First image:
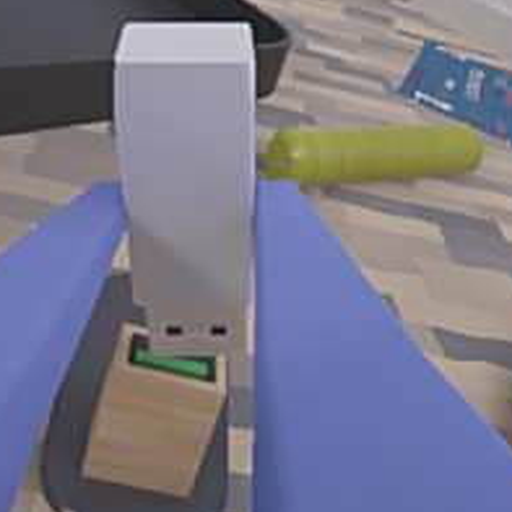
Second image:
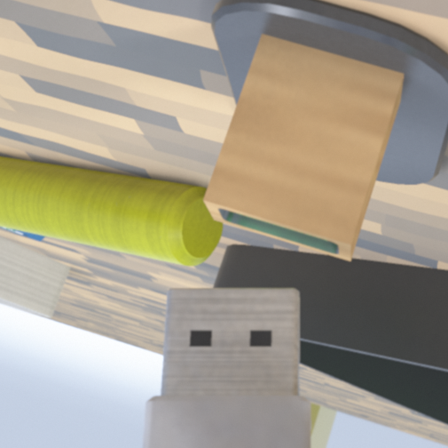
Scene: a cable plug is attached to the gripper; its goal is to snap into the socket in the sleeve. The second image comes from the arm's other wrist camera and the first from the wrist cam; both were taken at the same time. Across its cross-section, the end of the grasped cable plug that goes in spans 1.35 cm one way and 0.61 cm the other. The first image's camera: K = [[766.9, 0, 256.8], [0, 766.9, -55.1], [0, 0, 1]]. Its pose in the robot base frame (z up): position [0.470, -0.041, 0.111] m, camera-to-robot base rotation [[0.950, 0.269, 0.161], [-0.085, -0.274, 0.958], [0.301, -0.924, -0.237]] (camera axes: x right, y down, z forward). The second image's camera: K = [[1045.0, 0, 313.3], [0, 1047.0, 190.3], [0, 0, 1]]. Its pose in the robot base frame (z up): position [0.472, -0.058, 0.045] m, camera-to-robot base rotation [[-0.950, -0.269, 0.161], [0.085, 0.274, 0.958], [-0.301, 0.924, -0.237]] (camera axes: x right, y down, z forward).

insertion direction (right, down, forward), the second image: [0.30, -0.92, 0.24]
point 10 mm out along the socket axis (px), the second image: [250, 318]

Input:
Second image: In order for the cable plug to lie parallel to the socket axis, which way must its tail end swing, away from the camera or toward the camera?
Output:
away

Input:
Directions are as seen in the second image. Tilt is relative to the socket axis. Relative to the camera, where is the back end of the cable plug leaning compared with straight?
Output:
Toward the camera
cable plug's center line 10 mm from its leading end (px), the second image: [231, 392]

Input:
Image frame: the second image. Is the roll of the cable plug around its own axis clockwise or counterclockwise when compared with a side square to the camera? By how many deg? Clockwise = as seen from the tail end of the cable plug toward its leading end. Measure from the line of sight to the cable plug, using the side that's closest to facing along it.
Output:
counterclockwise, 5°

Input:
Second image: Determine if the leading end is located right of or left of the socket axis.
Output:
left

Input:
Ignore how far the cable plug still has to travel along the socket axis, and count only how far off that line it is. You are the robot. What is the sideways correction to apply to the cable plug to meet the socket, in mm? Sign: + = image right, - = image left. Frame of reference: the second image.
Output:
+2 mm
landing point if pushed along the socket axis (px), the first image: [181, 387]
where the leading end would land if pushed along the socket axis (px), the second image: [261, 216]
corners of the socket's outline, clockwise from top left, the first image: [131, 331], [217, 351], [217, 384], [126, 364]
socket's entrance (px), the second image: [279, 231]
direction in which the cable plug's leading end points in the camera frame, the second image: [0.00, -0.90, 0.44]
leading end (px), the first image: [199, 337]
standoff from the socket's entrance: 9 mm
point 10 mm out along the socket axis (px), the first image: [192, 303]
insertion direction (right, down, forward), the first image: [-0.30, 0.92, 0.24]
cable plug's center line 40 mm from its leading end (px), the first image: [188, 109]

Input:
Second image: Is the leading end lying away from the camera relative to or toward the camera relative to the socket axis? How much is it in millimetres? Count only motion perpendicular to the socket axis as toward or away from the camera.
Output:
toward, 5 mm

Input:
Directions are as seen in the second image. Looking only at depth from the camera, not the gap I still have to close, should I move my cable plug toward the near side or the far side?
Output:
Toward the far side.
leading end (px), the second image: [234, 297]
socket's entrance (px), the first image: [173, 357]

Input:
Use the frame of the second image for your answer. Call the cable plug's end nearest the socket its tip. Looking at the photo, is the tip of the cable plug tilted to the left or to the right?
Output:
To the left.

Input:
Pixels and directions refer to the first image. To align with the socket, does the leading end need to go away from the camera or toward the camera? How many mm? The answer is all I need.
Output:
away, 5 mm

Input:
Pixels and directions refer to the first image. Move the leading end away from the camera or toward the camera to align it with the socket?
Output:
away

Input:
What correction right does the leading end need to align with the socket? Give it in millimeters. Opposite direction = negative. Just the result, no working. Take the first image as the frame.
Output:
-3

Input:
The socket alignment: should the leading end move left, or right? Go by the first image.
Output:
left
